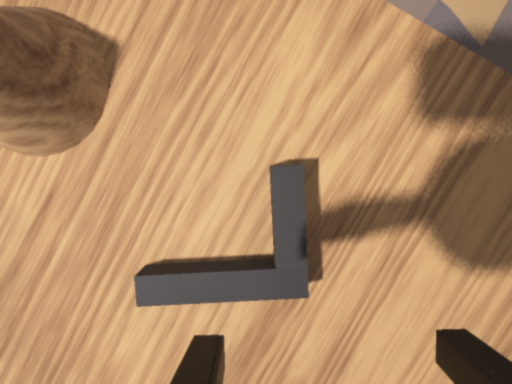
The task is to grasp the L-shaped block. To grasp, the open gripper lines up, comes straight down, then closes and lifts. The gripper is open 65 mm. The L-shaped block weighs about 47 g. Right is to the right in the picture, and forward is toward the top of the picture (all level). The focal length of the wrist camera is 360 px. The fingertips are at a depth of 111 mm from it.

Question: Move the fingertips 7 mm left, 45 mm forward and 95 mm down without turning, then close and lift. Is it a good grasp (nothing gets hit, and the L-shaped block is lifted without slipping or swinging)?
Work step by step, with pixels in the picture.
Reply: Open fingertips: [226, 183] and [343, 180]
Their height above the table: 5 mm
Way in: clear.
The fingers overlap it by 16 mm from their tips.
Width at the pads: 16 mm
Once gripped, the pads press on it head-on.
Weight: about 47 g
Center of mass: [246, 256], 46 mm horizontally from the middle of where it's gripped
The pads can hold that.
Answer: Yes

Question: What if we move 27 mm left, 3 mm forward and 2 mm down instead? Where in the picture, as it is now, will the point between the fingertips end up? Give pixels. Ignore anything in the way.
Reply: [243, 336]

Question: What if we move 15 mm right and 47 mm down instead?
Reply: [341, 291]

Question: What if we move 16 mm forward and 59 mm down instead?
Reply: [304, 249]
